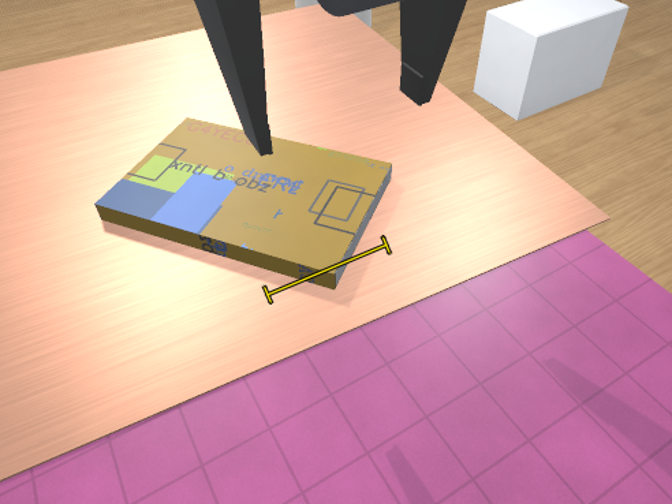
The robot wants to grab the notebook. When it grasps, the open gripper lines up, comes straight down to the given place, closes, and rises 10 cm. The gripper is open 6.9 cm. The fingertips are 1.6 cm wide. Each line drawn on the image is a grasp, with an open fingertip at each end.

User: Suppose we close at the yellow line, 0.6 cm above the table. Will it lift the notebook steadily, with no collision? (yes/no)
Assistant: no
